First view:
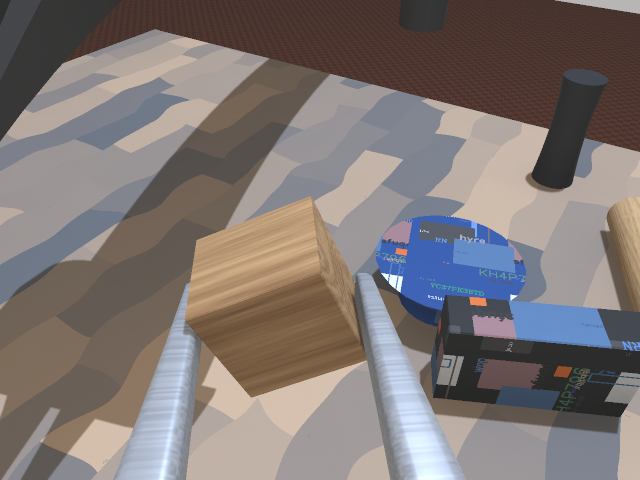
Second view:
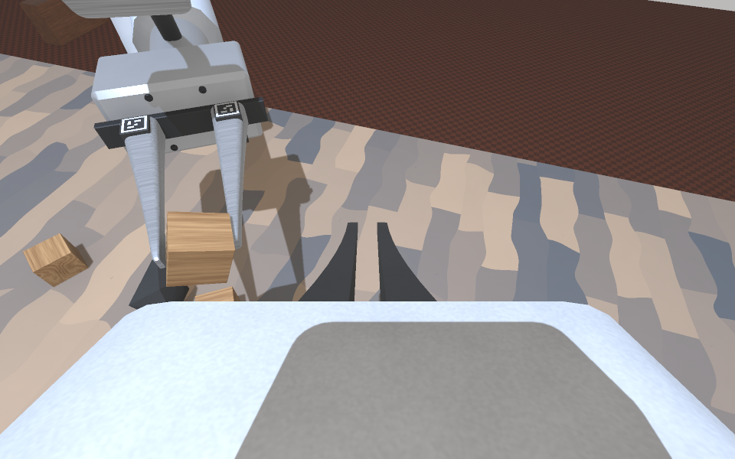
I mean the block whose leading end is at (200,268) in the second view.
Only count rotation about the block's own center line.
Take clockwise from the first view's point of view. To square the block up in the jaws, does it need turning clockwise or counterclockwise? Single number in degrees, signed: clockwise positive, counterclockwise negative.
23.0
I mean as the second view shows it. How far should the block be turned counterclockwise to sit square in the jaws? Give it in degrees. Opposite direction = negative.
23.0
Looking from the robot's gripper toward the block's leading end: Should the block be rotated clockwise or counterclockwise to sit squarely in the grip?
Clockwise
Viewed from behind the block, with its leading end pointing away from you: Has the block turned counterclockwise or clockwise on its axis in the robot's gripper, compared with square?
Counterclockwise
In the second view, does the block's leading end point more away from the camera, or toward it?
Toward
